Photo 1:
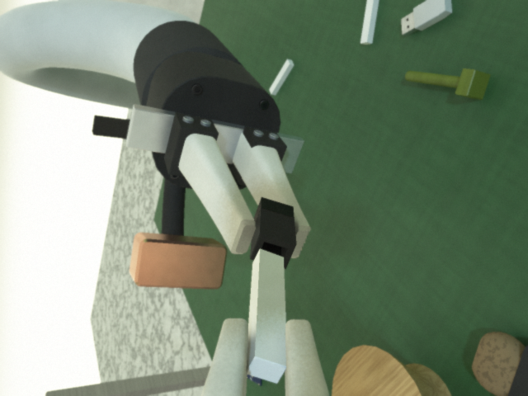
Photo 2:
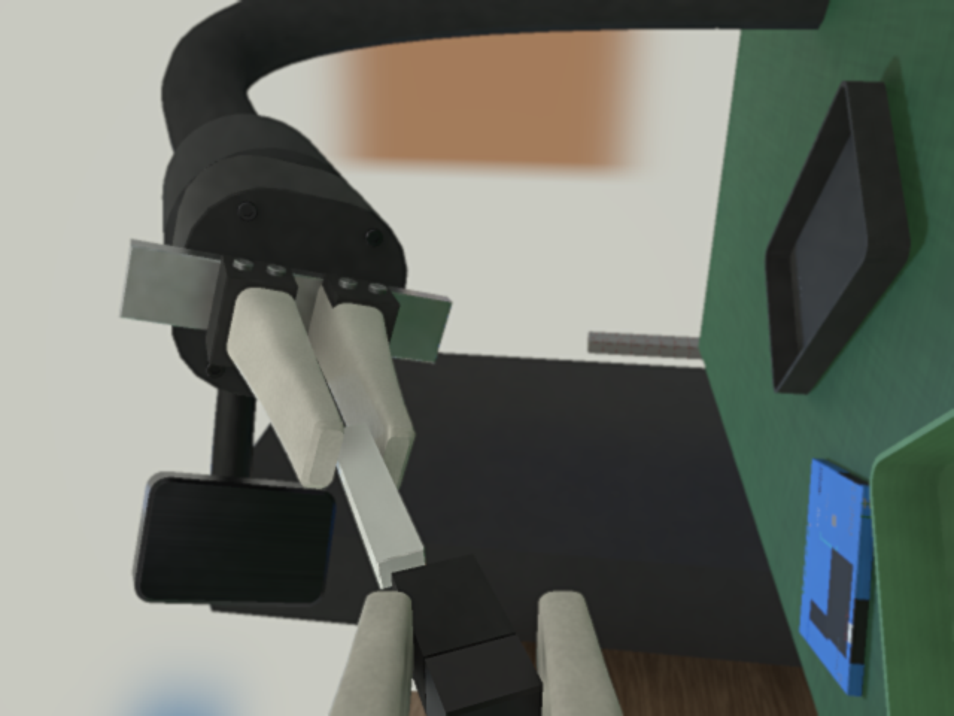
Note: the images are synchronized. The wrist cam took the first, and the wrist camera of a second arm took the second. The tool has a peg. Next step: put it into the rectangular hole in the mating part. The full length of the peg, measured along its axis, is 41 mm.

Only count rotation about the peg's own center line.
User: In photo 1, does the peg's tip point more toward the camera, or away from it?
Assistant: Away
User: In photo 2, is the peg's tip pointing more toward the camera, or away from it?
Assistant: Toward
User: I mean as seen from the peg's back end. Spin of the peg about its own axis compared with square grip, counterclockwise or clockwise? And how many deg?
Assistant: Clockwise, 22 degrees
